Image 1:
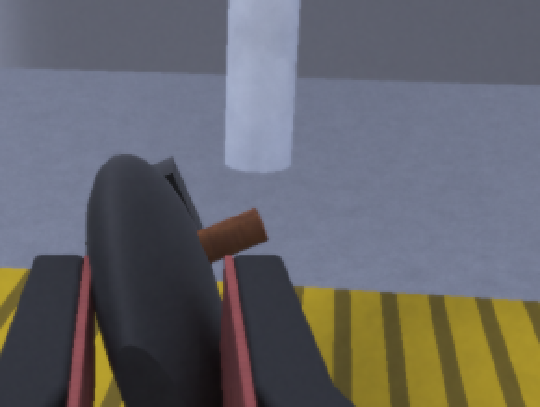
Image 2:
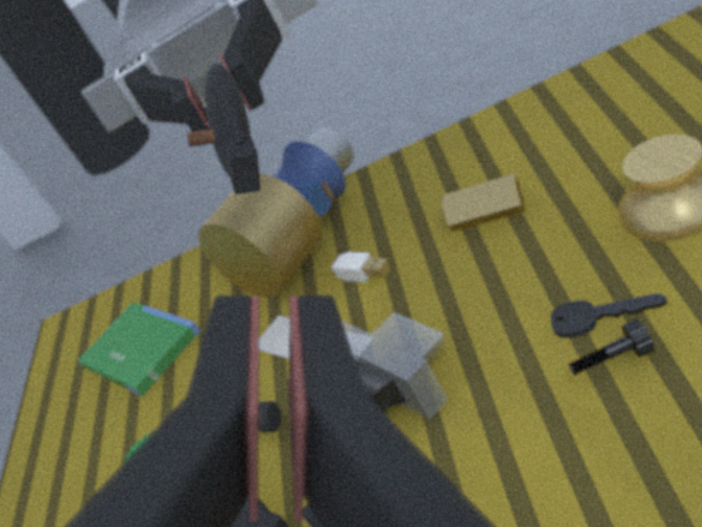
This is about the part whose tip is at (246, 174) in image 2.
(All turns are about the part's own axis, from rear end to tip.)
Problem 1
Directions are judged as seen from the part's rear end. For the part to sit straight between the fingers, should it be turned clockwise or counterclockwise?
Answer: clockwise

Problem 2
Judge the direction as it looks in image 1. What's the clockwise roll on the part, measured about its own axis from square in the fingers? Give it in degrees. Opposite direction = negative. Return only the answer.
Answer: -24

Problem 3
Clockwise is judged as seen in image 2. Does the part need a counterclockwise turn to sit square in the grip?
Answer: yes

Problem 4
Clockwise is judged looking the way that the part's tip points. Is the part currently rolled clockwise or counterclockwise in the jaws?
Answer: counterclockwise
